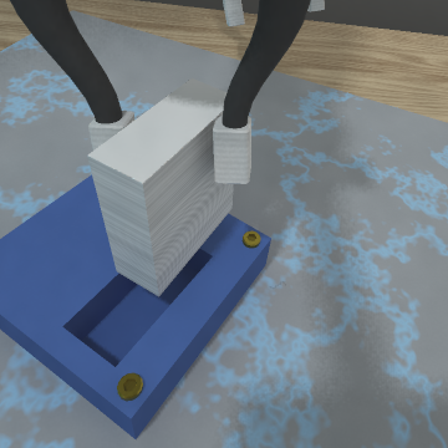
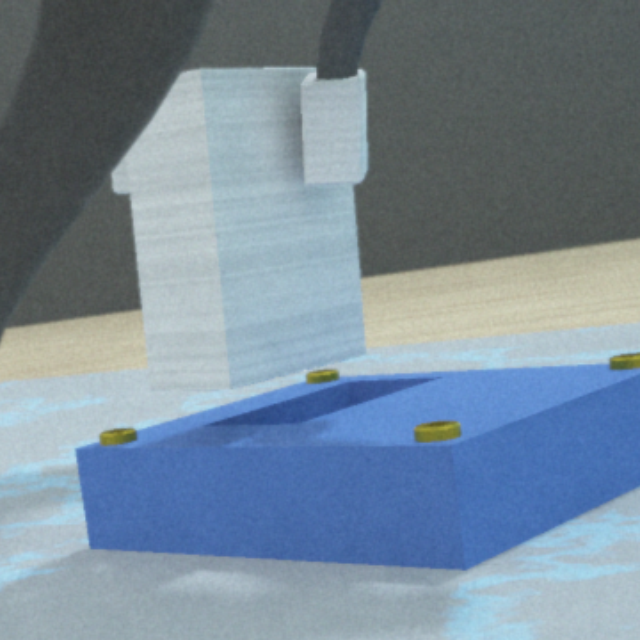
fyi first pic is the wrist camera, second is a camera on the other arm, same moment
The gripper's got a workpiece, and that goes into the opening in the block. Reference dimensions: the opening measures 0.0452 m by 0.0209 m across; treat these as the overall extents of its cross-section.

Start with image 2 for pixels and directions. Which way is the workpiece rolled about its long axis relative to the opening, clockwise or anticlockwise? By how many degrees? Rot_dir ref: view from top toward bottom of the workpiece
3 degrees anticlockwise
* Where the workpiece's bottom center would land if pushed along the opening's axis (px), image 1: (179, 251)
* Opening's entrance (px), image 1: (144, 288)
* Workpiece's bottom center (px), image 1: (179, 237)

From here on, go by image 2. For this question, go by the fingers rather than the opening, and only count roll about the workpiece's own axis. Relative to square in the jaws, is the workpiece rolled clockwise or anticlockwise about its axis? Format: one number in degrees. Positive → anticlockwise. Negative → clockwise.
-27
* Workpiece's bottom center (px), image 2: (261, 372)

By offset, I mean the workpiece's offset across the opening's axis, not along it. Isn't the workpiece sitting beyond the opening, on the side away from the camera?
No
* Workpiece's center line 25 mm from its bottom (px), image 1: (175, 187)
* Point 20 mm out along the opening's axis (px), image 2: (311, 290)

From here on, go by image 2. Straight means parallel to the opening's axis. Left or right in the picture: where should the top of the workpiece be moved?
Left

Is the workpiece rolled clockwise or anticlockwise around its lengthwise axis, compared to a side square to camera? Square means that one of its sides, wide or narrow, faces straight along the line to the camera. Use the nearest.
Clockwise
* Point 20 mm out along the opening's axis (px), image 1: (140, 252)

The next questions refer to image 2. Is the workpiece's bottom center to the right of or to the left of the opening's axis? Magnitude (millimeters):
10.3 mm left

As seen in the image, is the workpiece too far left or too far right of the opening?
Too far left
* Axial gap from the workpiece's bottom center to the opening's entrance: 8.2 mm
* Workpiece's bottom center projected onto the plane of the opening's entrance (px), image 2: (268, 419)
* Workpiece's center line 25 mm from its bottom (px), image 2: (248, 226)
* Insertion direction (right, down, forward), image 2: [0.15, 0.98, 0.15]
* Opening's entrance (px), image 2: (325, 400)
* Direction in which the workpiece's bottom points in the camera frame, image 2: [0.12, 0.98, 0.15]
